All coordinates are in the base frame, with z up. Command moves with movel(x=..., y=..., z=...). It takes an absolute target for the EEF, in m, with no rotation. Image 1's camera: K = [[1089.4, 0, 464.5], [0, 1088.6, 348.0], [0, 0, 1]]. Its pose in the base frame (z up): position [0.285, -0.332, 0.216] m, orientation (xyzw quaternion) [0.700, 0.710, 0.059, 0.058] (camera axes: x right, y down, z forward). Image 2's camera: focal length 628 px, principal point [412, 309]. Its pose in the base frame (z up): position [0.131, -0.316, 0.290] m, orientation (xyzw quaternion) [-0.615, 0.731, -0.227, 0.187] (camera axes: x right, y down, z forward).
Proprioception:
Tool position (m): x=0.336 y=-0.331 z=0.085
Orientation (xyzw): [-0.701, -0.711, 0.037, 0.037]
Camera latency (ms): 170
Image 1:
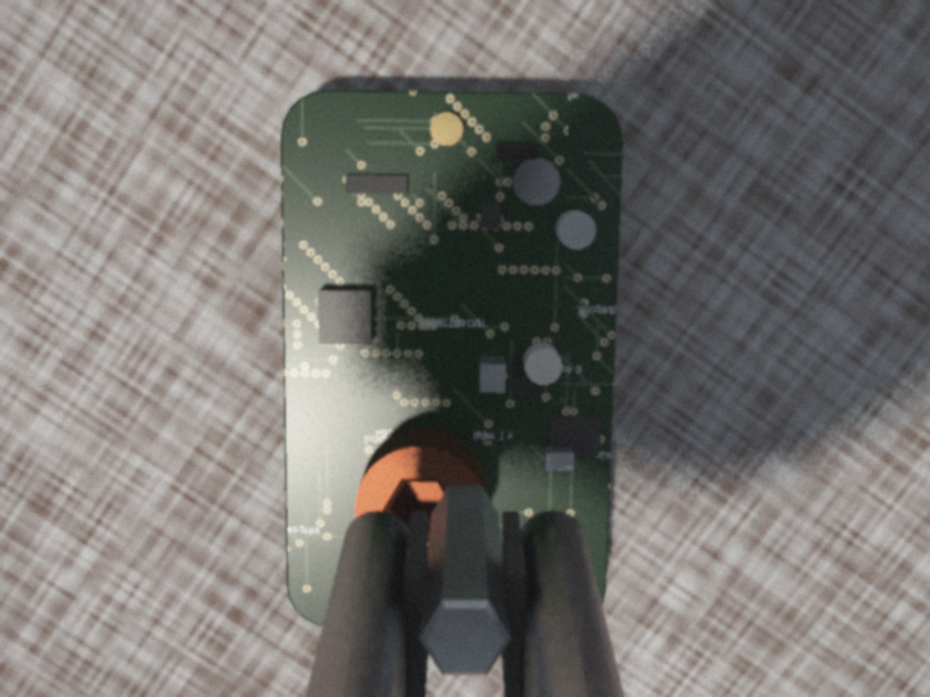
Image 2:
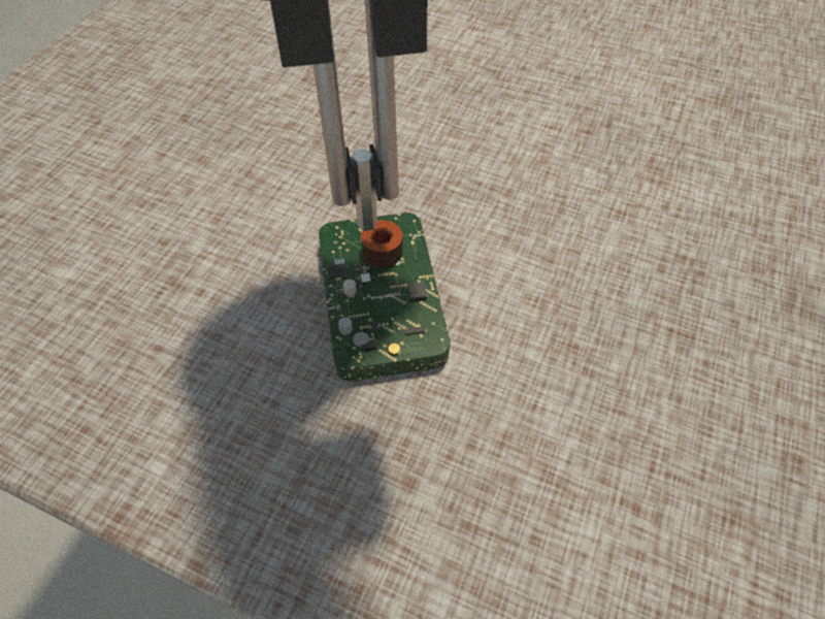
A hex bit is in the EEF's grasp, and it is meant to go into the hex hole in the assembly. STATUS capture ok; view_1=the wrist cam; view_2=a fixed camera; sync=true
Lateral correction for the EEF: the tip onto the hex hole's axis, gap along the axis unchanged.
movel(x=0.340, y=-0.338, z=0.085)
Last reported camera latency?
170 ms
